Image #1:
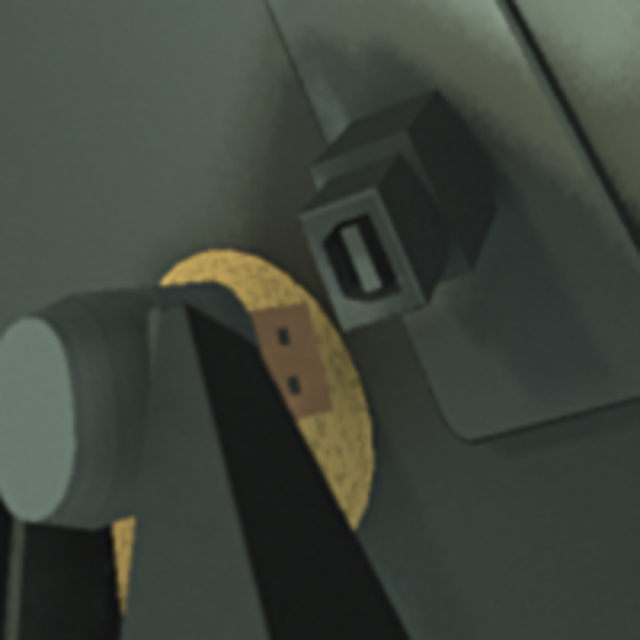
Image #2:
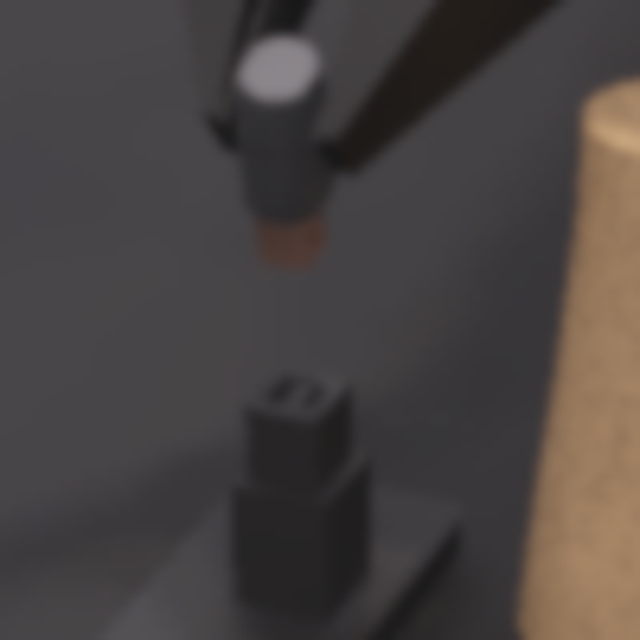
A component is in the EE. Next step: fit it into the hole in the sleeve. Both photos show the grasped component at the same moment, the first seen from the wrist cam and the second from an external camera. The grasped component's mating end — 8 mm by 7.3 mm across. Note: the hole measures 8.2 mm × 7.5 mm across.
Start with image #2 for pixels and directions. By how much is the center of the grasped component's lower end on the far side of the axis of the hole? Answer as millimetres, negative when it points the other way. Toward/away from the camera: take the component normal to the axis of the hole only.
0.0
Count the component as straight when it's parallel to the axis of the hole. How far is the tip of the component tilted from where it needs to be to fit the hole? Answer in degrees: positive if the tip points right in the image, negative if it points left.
+2°
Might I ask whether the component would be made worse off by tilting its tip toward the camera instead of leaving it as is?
No
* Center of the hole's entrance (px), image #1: (358, 261)
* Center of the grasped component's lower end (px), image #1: (292, 362)
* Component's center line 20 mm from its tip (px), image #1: (163, 388)
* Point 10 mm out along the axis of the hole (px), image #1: (333, 300)
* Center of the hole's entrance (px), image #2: (297, 392)
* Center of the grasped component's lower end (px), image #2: (294, 249)
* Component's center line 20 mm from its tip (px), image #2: (286, 151)
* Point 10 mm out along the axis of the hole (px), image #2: (296, 331)
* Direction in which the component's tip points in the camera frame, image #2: [0.01, 0.54, 0.84]
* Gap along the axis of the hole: 23.1 mm
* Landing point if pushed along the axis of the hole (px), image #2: (298, 392)
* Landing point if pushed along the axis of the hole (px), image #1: (358, 261)
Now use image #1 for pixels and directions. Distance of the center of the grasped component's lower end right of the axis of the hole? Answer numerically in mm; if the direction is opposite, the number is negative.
-0.1
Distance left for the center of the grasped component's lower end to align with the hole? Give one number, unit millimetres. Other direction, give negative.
-0.1
